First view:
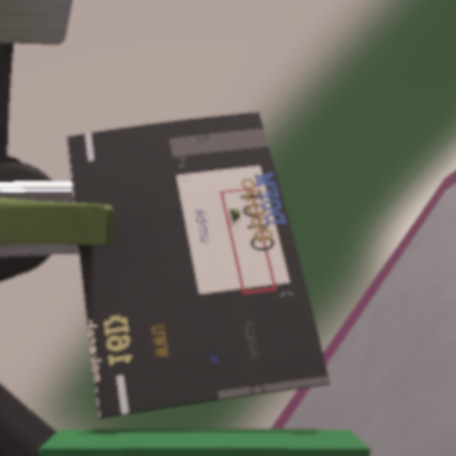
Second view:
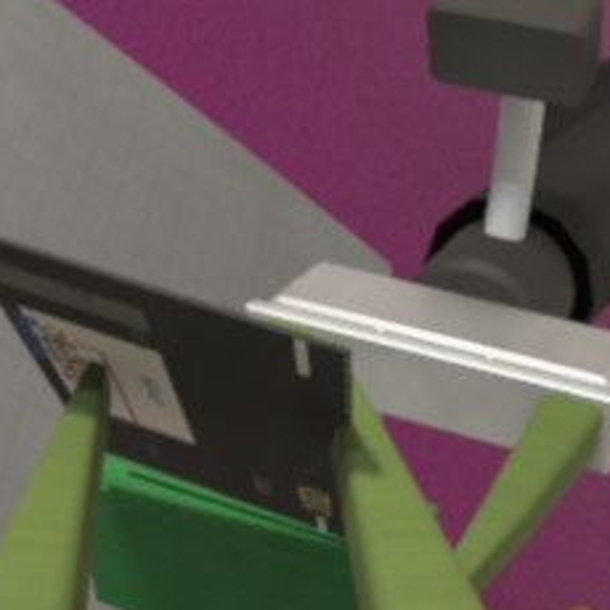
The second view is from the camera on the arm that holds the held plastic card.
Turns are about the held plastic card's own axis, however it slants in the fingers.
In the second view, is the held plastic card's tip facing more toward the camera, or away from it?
away
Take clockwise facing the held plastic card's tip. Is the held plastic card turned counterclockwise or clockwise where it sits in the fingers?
counterclockwise
